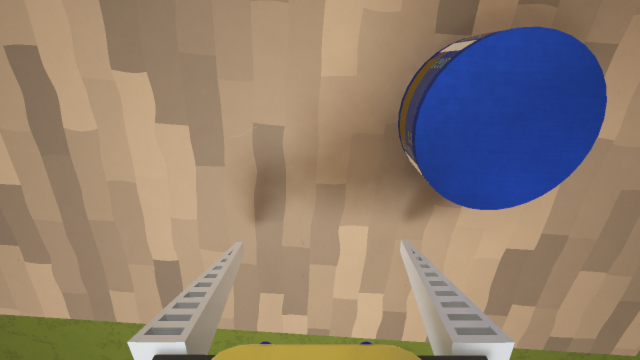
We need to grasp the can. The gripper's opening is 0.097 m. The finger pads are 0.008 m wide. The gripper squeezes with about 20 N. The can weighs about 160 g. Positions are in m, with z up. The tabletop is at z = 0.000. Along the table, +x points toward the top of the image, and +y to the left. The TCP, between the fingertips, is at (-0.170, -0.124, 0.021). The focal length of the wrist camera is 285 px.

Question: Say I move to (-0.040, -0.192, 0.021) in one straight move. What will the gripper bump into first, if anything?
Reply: The can

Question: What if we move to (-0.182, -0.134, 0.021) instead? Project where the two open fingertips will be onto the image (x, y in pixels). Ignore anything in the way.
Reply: (261, 263) and (414, 261)

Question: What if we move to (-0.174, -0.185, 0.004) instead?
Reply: (341, 238) and (486, 237)

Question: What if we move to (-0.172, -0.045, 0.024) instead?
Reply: (117, 251) and (272, 249)

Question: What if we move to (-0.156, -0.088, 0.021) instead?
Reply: (183, 227) and (343, 225)
